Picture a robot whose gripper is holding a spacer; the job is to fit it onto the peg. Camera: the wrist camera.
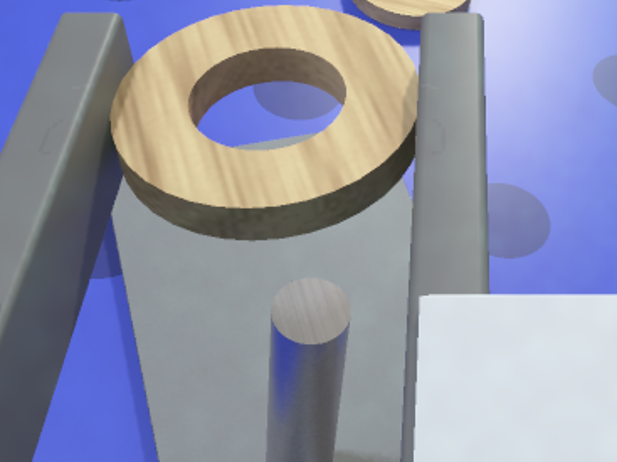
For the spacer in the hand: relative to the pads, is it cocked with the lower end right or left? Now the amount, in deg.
0 degrees

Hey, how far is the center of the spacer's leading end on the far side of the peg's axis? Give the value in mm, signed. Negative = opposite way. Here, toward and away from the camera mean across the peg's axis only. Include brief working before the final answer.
Lower end at [272, 130], peg at [311, 310]
Gap along the axis ≈ 41.2 mm
Pushed straight on, it lands at [265, 351]
Its miss has a component of 42.2 px to the near side
Scale that way ≈ 6.58 px/mm
Offset = 42.2 / 6.58 = 6.4 mm
Final answer: -6.4

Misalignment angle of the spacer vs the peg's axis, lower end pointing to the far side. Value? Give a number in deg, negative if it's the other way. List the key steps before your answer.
If it were straight, the spacer would be seen about 43° from end-on
It's seen about 48° from end-on
Its upper end leans 48 - 43 = 5° to the far side, so its lower end points to the near side
Final answer: -5

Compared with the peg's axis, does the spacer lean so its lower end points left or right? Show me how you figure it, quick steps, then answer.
Lower end at [272, 130]
10 mm back along its center line: [261, 54]
If it were straight, that would be at [275, 59]
The difference has a component of 14.2 px left
At about 10.57 px/mm, that's 14.2 / 10.57 = 1.3 mm
Its upper end leans asin(1.3 / 10) = 7° that way, so its lower end points right
Final answer: Right
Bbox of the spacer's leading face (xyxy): [119, 38, 421, 242]
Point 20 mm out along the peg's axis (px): [318, 214]
